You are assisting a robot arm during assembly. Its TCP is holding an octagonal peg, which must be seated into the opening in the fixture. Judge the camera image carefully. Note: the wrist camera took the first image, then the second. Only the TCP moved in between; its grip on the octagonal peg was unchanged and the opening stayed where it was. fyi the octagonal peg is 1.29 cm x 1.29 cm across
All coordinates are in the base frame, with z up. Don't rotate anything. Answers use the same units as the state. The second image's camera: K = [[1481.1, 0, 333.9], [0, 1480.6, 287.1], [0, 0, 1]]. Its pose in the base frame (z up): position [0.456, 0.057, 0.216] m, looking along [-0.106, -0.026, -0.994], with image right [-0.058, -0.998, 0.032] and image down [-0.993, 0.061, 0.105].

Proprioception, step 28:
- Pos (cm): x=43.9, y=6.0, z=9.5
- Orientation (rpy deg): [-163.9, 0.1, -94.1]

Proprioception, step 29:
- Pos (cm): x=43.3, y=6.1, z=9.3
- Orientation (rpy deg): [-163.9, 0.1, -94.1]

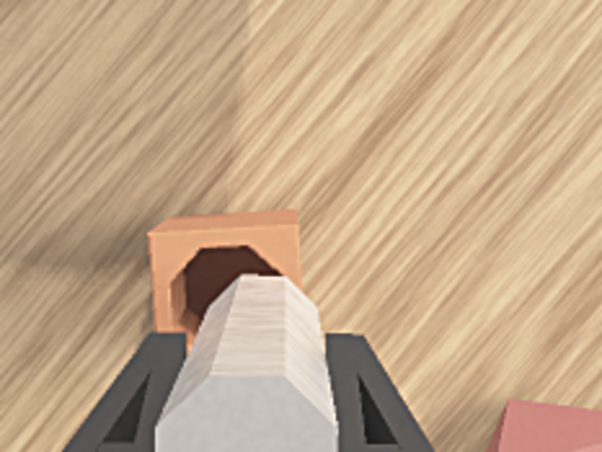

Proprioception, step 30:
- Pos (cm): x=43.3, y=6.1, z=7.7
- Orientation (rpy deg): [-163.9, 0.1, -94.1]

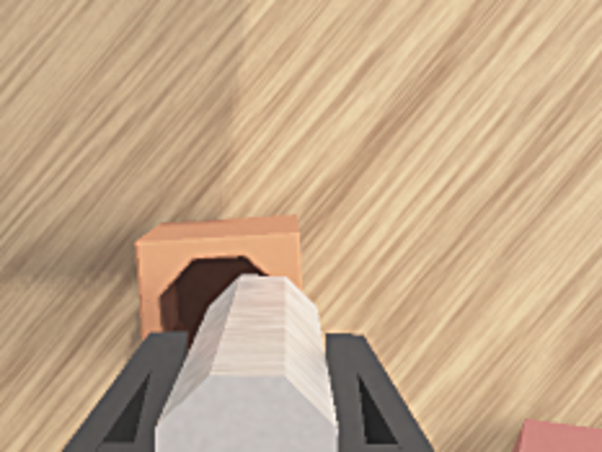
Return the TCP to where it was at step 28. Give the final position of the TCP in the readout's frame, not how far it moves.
x=43.9, y=6.0, z=9.5
